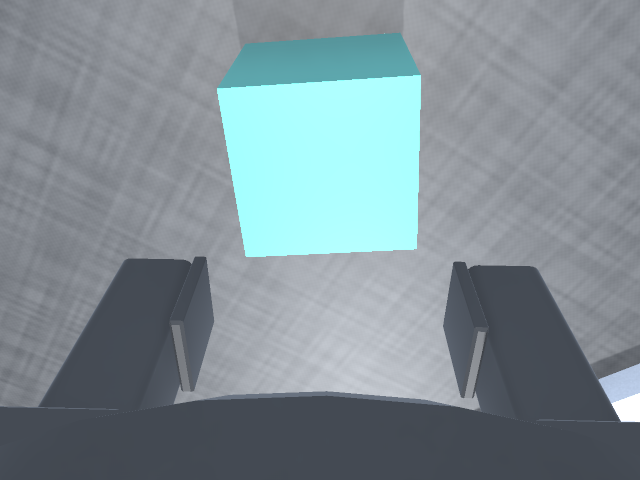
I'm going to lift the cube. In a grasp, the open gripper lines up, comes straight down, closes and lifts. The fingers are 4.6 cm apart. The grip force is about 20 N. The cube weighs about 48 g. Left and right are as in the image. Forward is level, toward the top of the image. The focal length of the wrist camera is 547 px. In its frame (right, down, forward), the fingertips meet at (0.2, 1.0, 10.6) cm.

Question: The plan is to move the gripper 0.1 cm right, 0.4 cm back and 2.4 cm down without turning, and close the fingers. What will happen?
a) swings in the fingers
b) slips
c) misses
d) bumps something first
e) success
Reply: e
